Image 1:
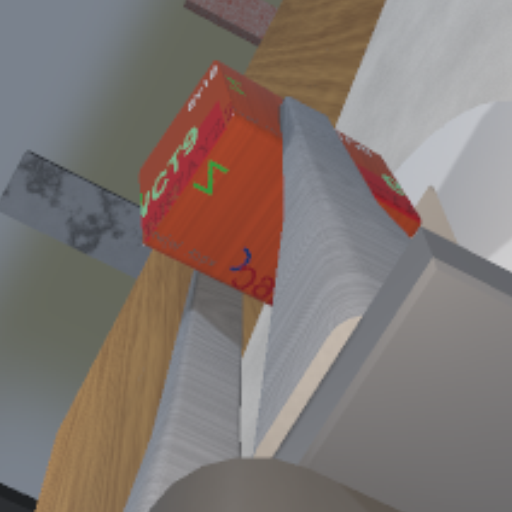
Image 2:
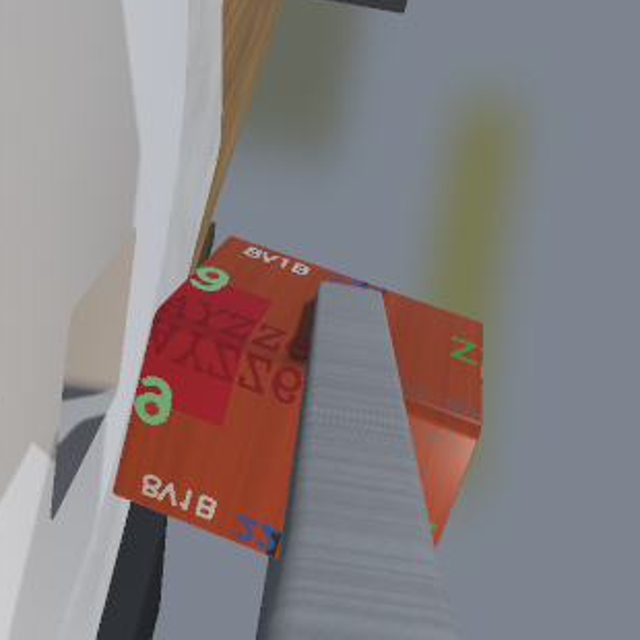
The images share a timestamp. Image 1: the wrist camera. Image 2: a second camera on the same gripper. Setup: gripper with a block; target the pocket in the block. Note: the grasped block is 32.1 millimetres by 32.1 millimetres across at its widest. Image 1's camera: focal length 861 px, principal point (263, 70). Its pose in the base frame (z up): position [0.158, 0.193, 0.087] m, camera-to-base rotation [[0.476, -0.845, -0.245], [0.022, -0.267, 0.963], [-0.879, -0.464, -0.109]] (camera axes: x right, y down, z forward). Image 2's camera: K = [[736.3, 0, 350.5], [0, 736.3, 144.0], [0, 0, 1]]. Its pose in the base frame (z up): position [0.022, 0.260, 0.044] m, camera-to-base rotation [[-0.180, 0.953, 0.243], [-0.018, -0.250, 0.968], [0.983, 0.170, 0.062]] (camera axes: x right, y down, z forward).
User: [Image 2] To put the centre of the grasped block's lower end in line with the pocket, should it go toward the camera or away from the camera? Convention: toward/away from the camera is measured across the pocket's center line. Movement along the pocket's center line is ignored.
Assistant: toward
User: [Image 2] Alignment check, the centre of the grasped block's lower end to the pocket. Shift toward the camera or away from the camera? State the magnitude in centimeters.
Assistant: 0.4 cm toward
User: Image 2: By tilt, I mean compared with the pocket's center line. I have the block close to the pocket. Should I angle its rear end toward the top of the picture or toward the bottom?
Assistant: Top
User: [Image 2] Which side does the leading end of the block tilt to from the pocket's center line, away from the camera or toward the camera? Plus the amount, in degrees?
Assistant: 7° away
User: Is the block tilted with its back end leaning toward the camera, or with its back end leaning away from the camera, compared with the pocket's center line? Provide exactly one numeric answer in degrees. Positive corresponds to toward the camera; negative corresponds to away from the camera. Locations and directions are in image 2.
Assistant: 7
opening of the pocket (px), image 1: (404, 273)
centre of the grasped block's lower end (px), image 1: (357, 240)
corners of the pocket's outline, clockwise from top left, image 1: (431, 181), (459, 248), (373, 377), (359, 293)
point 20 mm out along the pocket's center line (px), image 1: (324, 232)
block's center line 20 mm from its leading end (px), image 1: (284, 201)
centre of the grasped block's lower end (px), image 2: (177, 353)
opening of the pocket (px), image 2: (98, 359)
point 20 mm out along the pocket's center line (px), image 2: (226, 378)
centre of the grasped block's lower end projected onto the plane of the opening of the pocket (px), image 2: (107, 342)
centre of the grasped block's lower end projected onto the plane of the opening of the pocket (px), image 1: (401, 263)
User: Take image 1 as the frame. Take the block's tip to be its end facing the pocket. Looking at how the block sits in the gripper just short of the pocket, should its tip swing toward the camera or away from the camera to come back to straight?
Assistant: Its tip should swing 13° toward the camera.
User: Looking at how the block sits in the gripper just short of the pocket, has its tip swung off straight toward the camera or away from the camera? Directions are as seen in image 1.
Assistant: Its tip has swung 13° away from the camera.
